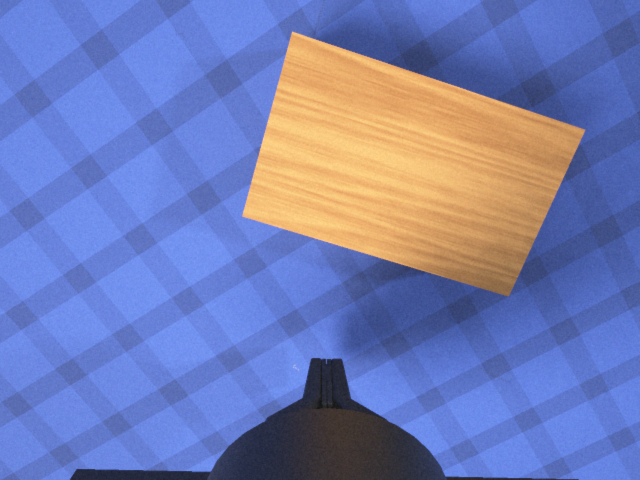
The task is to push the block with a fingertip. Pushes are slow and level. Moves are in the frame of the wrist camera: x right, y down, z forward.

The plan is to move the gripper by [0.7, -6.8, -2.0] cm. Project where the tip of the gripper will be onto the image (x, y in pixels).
[348, 185]

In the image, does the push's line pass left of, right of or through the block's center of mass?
Left of it

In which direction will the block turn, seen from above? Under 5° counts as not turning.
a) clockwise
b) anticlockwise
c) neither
a
